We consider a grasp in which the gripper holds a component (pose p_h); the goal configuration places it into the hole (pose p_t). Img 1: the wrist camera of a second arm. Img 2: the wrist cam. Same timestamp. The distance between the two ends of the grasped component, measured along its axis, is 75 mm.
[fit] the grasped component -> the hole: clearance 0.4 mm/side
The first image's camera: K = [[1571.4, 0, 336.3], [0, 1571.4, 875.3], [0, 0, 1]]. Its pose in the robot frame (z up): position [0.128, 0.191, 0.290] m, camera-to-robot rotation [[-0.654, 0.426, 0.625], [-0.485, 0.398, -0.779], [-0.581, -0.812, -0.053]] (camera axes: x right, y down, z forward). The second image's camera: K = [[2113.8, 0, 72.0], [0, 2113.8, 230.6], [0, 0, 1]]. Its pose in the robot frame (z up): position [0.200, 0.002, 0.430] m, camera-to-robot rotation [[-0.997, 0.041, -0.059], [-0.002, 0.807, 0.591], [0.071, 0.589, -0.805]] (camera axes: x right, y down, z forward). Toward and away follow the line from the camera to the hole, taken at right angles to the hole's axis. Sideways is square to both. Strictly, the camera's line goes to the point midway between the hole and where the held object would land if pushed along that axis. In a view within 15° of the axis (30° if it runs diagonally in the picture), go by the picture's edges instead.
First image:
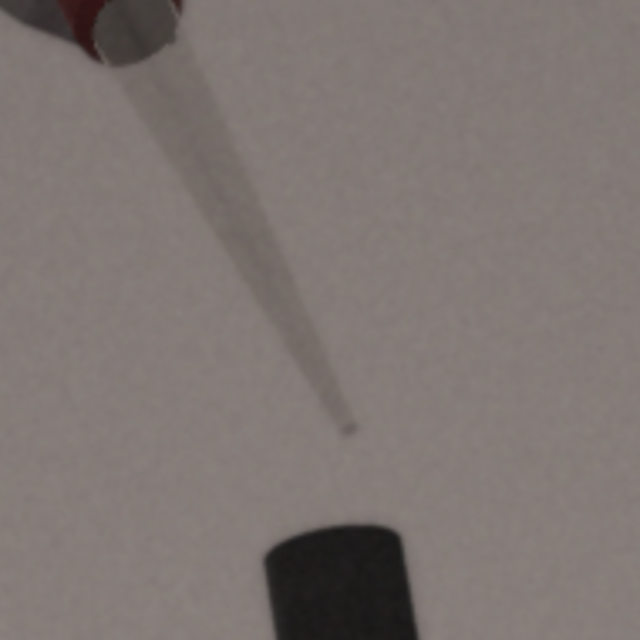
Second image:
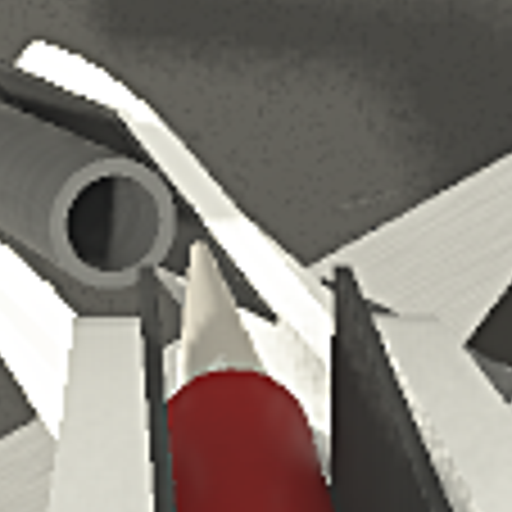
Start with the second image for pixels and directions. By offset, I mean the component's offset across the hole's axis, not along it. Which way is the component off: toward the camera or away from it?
Away from the camera, 4 mm.
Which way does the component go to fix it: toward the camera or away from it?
Toward the camera, 4 mm.
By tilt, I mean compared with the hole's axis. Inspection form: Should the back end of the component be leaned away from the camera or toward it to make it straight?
The back end should be leaned 14° away from the camera.
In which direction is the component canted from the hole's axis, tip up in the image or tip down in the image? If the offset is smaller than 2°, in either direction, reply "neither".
Up
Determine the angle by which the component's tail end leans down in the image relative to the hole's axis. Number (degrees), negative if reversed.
13
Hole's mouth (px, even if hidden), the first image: (332, 551)
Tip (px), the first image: (349, 430)
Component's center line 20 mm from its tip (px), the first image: (234, 212)
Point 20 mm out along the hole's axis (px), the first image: (288, 286)
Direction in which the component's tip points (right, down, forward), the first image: [0.41, 0.86, -0.29]
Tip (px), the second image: (200, 250)
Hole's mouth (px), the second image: (113, 223)
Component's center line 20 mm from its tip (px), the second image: (214, 333)
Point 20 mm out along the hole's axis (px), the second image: (207, 274)
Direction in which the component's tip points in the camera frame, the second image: [0.01, -0.26, 0.97]
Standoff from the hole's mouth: 0.007 m
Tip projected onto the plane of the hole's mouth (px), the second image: (168, 234)
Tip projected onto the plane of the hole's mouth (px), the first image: (366, 526)
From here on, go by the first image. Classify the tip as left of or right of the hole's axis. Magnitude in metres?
0.003 m right
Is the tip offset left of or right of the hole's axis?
Right
